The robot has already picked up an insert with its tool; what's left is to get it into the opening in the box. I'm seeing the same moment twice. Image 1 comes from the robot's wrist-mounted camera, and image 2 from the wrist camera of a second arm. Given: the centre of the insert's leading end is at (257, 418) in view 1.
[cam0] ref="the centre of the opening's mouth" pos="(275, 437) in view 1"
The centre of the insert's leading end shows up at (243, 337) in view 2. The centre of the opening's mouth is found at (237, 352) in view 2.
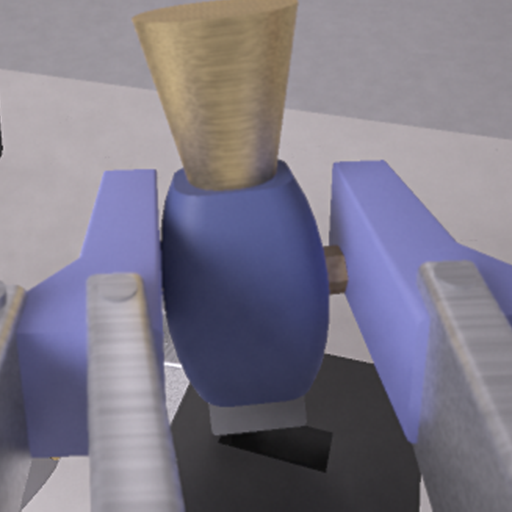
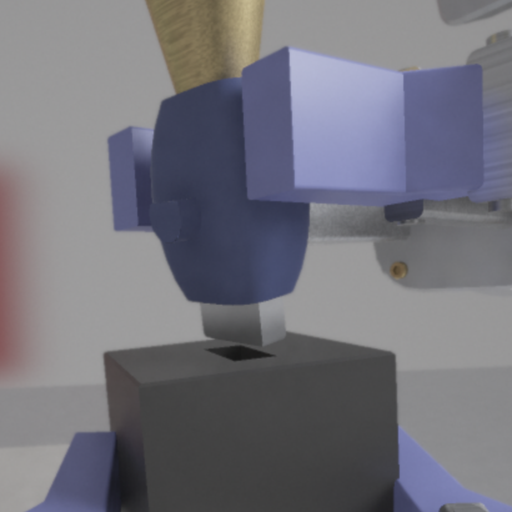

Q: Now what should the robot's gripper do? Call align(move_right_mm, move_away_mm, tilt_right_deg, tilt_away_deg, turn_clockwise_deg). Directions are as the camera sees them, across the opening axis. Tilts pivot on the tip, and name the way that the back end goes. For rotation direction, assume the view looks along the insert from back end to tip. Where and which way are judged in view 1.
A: align(3.0, -0.6, 5, -6, 22)
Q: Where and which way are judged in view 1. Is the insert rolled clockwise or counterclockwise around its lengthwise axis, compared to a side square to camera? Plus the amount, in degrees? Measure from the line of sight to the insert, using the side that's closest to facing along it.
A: Counterclockwise, 4°
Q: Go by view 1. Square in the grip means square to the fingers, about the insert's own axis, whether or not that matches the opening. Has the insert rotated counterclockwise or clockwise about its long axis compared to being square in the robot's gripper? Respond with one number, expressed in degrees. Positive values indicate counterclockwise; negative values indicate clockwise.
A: 0
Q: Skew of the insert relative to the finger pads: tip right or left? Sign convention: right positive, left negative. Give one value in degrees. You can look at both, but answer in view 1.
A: 5
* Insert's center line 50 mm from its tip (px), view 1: (226, 123)
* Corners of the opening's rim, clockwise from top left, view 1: (231, 406), (333, 432), (325, 473), (217, 442)
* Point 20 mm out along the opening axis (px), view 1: (275, 334)
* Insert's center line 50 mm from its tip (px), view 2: (210, 36)
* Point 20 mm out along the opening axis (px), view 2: (230, 244)
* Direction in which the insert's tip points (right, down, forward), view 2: [0.14, 0.96, 0.24]
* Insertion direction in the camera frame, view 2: [0.08, 0.99, 0.12]
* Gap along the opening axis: 3.1 mm
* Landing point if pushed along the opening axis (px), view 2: (244, 354)
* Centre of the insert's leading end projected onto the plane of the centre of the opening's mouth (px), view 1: (257, 433)
